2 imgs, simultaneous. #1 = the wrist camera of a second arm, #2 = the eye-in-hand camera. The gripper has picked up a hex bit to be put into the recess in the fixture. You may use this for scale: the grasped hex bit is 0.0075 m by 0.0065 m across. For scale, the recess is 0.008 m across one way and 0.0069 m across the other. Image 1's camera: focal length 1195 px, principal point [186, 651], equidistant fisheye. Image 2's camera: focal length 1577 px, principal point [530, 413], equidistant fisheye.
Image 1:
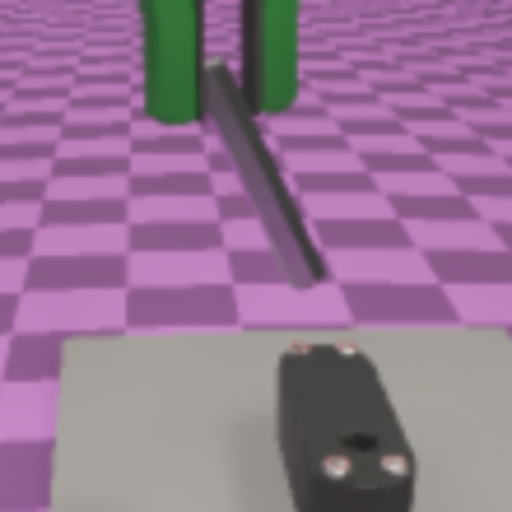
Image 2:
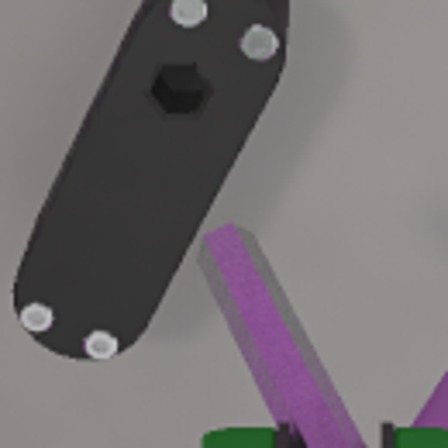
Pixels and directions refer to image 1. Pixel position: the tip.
[309, 281]

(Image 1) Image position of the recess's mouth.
[360, 439]

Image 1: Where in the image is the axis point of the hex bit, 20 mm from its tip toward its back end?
[262, 184]

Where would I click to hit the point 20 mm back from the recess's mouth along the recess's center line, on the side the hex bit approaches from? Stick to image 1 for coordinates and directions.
[366, 343]

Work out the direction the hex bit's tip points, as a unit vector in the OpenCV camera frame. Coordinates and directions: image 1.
[0.44, 0.71, 0.55]

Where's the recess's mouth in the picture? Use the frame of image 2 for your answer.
[178, 91]

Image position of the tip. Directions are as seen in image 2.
[224, 244]

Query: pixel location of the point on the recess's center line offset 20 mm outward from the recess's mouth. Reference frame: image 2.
[164, 151]

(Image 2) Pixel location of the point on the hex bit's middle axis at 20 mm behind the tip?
[280, 356]

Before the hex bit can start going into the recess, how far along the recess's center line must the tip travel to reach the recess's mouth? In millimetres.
30.9 mm

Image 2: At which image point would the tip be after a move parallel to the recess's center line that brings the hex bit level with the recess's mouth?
[238, 141]

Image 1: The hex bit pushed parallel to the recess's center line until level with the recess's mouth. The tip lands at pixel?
[304, 434]

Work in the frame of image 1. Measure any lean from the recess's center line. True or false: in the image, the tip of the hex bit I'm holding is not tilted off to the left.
True

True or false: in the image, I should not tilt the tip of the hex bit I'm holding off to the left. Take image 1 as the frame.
False

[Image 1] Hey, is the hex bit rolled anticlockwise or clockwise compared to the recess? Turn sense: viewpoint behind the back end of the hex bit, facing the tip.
Anticlockwise

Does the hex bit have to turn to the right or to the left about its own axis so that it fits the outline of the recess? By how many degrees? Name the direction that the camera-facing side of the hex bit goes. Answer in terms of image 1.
14° left

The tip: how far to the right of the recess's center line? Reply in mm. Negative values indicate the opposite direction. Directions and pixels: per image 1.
-10.7

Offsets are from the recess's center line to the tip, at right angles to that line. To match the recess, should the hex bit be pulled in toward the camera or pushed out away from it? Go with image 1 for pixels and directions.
Pulled in

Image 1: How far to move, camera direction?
0.9 mm toward the camera.

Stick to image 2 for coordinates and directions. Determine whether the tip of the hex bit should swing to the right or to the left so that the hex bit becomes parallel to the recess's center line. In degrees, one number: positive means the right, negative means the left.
23

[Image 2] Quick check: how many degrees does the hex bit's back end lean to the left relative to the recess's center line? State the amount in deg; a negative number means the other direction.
-23
